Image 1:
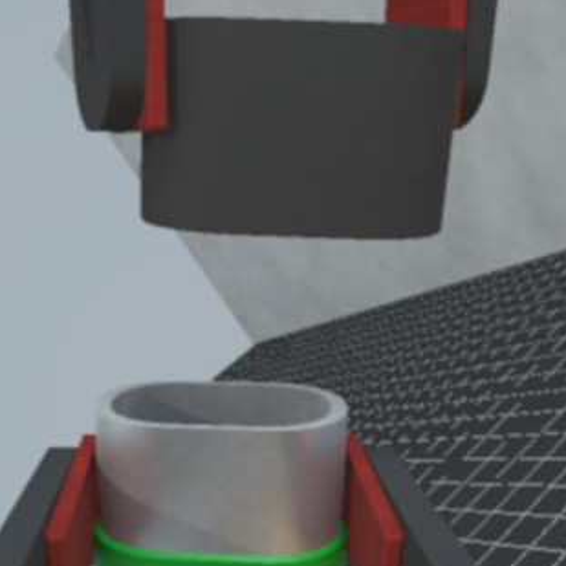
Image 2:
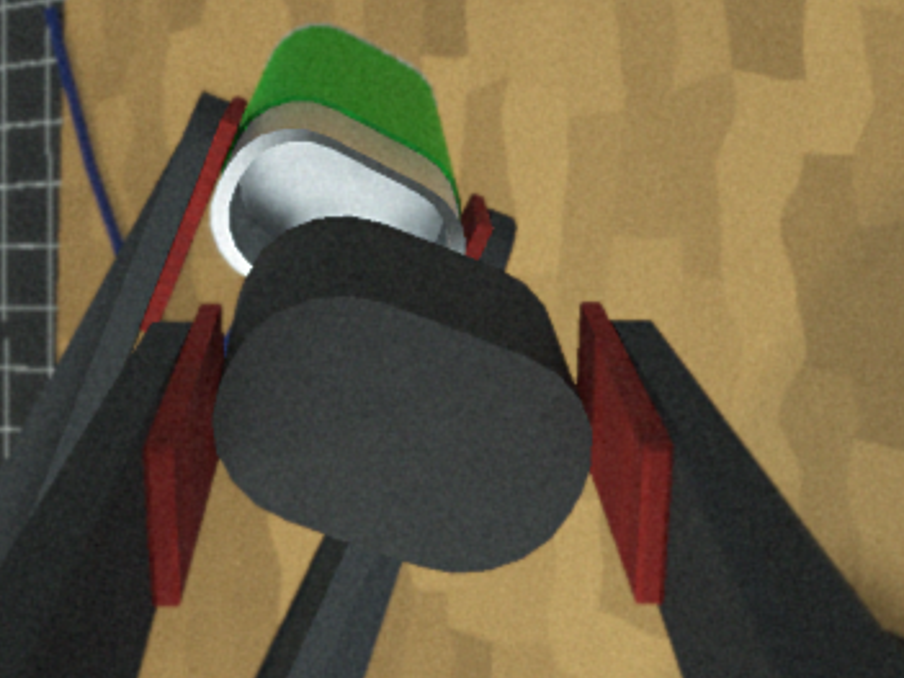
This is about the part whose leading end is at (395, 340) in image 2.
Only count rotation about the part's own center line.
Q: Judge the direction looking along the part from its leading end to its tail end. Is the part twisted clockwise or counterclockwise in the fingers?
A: Counterclockwise
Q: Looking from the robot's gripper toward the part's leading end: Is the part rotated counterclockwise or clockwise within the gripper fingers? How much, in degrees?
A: 23.1° clockwise
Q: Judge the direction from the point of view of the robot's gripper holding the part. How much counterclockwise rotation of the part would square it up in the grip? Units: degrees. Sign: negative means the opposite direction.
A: 23.1
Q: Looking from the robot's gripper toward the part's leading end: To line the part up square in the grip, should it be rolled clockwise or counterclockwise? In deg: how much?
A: 23.1° counterclockwise
